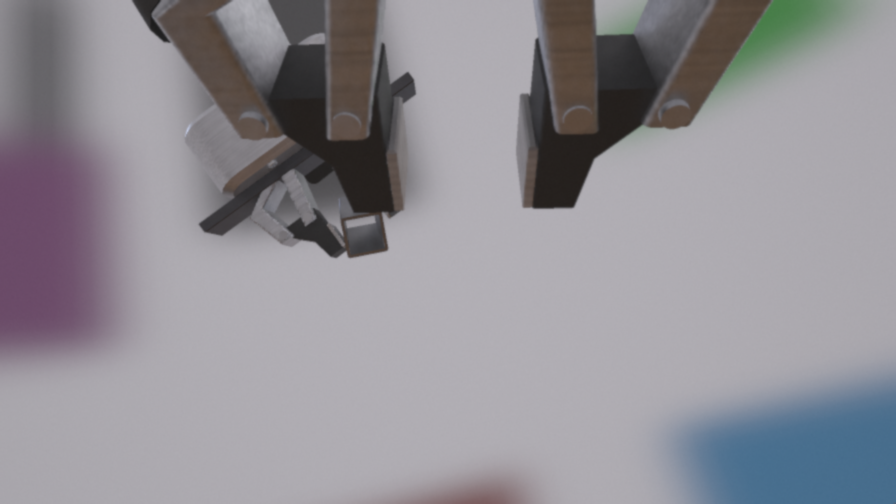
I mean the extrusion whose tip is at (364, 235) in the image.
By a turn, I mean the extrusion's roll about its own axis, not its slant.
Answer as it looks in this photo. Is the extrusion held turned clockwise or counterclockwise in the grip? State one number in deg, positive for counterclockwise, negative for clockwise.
-26
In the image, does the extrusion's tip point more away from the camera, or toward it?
toward
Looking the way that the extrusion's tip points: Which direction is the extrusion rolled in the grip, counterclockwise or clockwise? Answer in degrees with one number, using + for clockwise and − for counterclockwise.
-26
